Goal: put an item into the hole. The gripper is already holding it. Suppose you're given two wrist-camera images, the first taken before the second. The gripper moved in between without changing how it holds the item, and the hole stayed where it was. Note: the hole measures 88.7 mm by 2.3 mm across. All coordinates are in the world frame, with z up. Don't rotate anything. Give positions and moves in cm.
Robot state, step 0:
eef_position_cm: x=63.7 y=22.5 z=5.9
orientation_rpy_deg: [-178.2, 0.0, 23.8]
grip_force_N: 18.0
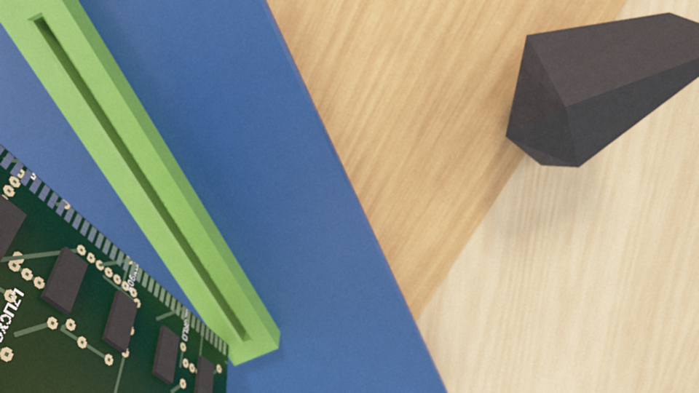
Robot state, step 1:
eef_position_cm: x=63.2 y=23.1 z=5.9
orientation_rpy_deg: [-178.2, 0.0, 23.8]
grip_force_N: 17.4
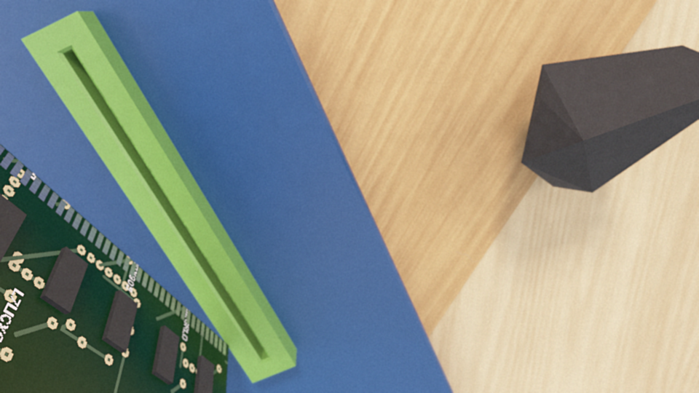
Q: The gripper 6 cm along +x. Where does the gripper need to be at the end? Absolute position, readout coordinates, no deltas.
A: x=69.2 y=23.1 z=5.9
